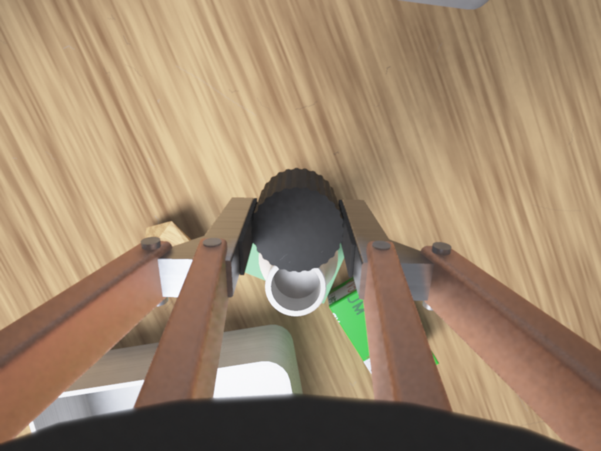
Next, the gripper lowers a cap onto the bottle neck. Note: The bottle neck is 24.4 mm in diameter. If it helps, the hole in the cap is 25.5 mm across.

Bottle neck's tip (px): (295, 287)
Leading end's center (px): (297, 206)
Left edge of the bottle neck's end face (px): (266, 287)
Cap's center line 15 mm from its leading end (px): (297, 221)
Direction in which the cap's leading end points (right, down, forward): [-0.01, -0.38, 0.93]
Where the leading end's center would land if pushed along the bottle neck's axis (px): (298, 205)
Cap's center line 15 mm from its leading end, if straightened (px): (296, 211)
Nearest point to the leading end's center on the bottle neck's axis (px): (295, 290)

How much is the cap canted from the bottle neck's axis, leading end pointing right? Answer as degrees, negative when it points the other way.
-0.9

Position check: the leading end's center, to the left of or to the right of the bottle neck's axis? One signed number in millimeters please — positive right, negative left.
1.0

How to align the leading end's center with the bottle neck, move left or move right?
Left

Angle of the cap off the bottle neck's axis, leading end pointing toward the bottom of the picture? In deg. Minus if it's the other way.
-13.6

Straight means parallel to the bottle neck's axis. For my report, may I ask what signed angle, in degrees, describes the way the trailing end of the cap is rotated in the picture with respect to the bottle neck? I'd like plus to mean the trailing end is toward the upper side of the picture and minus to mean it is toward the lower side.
-13.6°

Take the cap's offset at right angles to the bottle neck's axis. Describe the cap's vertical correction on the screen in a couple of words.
Move it down

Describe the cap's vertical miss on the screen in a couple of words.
Too far up
